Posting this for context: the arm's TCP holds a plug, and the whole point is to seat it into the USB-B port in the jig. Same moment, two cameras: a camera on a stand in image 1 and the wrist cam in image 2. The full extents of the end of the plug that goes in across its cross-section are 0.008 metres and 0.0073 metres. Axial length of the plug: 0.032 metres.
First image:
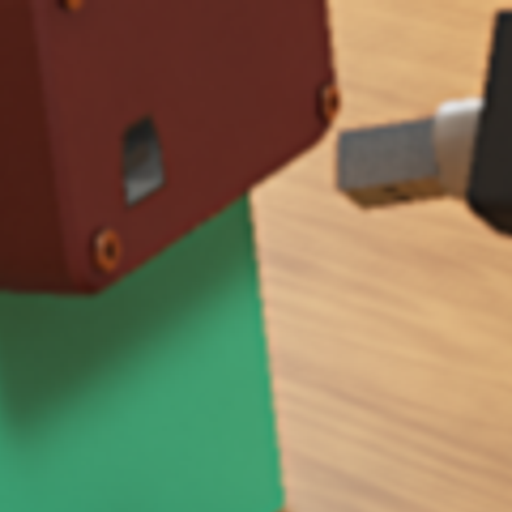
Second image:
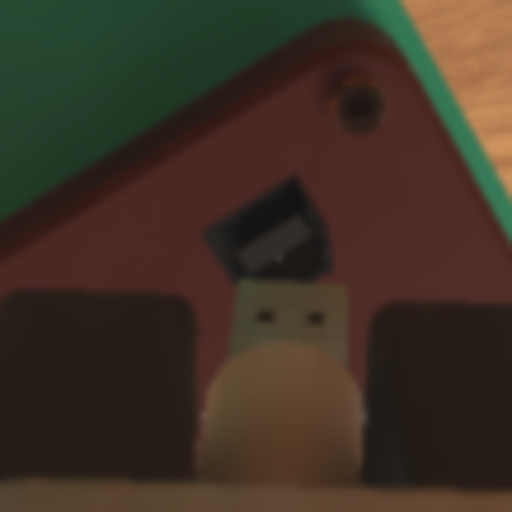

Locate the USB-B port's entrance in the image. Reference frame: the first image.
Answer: (141, 159)

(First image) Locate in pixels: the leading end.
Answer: (346, 169)

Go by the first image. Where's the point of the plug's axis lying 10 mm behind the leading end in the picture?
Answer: (431, 156)

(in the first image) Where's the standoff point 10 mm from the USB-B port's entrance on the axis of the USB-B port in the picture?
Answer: (219, 161)

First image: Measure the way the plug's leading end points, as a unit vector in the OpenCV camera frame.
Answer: [-0.95, 0.08, 0.31]

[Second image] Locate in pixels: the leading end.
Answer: (291, 326)

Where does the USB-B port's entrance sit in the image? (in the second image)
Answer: (274, 246)

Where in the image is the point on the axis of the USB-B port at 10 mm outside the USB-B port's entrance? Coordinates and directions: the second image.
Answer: (277, 276)

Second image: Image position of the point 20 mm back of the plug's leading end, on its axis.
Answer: (280, 470)

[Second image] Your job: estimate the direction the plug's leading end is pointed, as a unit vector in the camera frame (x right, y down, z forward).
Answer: [0.06, -0.54, 0.84]

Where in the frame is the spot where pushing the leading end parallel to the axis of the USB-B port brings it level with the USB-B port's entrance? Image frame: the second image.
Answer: (281, 240)

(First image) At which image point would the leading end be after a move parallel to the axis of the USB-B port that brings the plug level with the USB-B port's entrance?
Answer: (138, 162)

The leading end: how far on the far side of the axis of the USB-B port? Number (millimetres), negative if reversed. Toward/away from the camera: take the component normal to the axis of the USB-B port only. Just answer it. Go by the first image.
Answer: -0.7

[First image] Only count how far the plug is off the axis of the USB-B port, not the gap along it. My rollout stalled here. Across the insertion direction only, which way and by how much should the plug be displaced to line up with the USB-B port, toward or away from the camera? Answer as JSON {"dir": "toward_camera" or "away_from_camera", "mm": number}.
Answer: {"dir": "away_from_camera", "mm": 0.7}

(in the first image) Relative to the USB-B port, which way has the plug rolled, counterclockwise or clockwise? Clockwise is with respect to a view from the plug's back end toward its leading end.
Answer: Clockwise

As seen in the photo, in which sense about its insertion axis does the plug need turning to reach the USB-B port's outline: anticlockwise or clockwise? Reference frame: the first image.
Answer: anticlockwise

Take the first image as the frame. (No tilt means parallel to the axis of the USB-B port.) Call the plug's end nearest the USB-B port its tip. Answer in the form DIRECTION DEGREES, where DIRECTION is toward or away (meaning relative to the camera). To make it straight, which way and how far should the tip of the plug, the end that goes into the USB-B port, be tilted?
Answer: away 7

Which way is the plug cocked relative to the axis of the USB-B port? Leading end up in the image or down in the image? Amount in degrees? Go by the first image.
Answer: Down, 10°

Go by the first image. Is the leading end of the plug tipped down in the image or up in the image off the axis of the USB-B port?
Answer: Down
